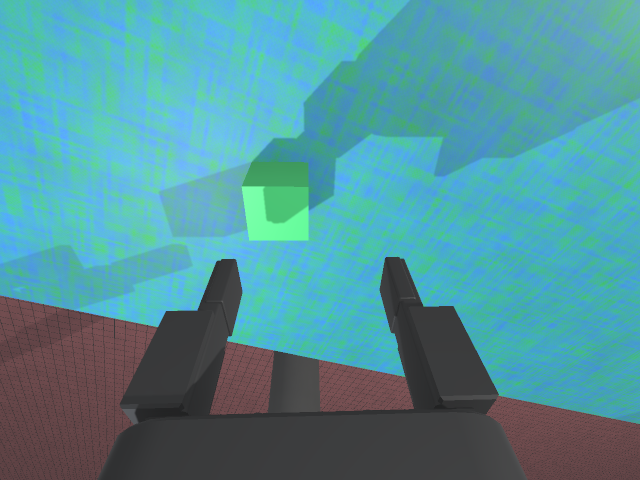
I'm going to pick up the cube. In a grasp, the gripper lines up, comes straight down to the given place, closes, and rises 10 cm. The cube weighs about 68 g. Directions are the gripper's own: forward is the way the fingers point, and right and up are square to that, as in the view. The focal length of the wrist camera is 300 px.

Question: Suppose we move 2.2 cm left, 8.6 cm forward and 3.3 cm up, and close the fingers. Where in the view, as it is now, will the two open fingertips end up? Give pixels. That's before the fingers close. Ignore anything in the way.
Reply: (224, 163) and (335, 162)

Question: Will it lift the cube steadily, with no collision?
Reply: Yes.

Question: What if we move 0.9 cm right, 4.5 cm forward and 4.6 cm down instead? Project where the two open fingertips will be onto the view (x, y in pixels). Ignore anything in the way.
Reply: (270, 280) and (374, 279)

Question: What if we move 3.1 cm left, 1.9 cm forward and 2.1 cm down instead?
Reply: (202, 281) and (326, 279)
